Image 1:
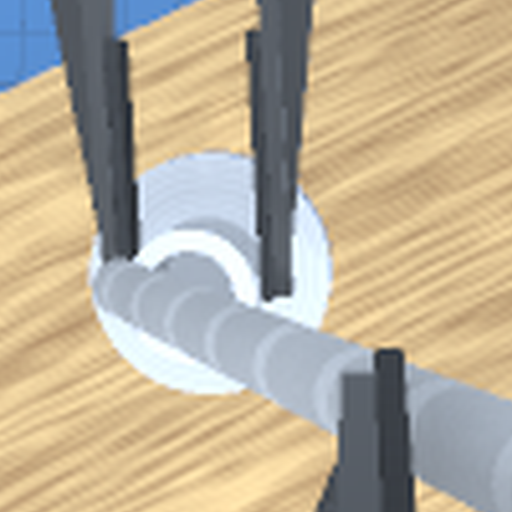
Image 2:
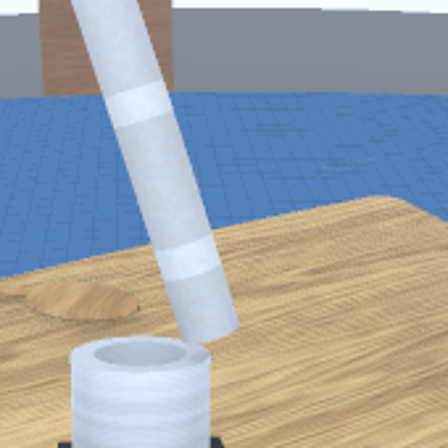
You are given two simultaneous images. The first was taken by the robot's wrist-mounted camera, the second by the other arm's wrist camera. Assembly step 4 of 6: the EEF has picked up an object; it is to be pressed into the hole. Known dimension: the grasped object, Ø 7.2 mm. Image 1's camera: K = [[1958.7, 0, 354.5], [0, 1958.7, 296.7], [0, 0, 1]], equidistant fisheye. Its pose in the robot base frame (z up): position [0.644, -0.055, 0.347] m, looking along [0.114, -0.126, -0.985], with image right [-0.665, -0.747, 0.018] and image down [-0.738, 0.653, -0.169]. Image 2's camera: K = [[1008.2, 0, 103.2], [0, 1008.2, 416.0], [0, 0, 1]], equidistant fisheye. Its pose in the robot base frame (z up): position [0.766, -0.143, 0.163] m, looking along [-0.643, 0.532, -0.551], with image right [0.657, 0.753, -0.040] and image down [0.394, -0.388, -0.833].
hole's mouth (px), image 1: (189, 296)
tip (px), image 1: (120, 286)
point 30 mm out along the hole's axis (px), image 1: (166, 320)
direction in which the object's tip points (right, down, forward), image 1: [-0.29, -0.09, 0.95]
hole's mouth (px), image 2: (140, 353)
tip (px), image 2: (211, 332)
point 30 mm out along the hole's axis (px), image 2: (137, 105)
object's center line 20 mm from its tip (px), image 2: (161, 173)
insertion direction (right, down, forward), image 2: [0.02, 0.95, 0.32]
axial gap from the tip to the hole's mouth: 2.9 mm
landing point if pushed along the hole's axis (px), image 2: (210, 355)
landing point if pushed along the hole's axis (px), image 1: (122, 284)
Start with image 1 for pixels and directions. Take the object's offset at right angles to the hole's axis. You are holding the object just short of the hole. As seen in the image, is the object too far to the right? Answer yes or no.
No
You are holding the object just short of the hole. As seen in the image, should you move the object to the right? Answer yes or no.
Yes
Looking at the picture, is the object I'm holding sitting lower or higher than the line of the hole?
higher
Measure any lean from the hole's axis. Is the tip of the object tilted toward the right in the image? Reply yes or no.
no
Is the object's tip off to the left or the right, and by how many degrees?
The left, 17°
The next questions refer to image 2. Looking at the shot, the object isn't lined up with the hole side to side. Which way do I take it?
Left
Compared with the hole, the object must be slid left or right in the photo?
Left
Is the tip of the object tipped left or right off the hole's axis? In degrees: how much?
17° right
